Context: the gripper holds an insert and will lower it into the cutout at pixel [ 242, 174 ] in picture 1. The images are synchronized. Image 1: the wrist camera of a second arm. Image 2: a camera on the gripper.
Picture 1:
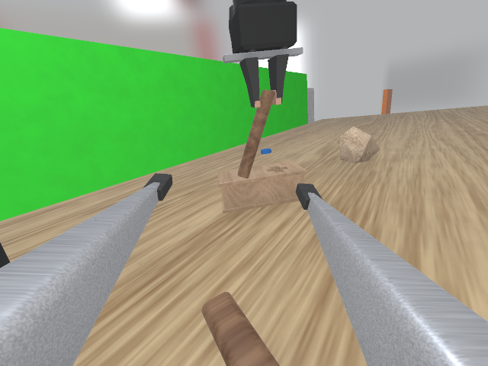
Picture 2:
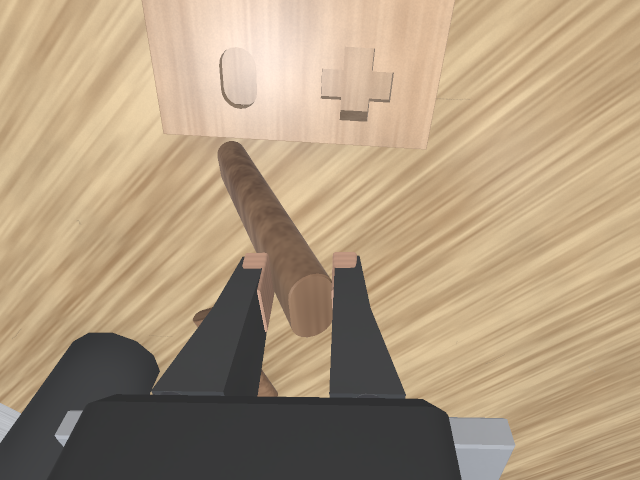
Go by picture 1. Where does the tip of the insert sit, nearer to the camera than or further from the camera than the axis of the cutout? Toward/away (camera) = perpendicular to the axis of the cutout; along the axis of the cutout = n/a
nearer
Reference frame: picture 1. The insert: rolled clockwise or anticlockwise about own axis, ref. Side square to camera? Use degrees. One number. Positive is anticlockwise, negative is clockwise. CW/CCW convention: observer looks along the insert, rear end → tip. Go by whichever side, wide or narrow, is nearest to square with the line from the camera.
+16
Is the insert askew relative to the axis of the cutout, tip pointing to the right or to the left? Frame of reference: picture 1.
left
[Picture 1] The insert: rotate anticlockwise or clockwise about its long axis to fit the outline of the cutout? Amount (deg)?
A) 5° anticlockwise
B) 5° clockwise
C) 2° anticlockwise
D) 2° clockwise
B
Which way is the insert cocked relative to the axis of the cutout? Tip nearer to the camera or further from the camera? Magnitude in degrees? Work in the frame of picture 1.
3° nearer
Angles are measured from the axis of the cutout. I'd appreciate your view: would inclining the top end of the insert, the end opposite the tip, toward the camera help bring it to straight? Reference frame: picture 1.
Yes
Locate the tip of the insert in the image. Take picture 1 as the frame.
[242, 175]
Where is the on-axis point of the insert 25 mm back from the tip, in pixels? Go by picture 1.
[248, 157]
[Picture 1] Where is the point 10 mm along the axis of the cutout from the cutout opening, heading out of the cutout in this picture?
[242, 167]
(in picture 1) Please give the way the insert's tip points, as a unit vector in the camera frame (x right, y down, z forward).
[-0.29, 0.92, 0.26]
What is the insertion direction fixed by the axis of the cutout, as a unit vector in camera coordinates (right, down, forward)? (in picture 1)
[0.12, 0.94, 0.33]
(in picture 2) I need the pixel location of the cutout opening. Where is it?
[238, 79]
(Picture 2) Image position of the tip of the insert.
[233, 164]
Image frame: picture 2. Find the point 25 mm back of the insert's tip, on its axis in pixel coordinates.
[245, 185]
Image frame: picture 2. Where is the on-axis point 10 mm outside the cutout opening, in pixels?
[233, 84]
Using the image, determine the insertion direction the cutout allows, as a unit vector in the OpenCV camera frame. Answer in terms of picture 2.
[0.04, -0.55, 0.84]
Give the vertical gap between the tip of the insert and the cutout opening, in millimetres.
9.0
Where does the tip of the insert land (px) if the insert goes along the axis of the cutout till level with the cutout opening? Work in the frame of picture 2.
[237, 156]
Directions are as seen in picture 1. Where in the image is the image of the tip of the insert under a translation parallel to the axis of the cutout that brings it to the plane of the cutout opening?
[243, 182]
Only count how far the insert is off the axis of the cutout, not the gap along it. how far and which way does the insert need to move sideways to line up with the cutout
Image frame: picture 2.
4.5 mm right
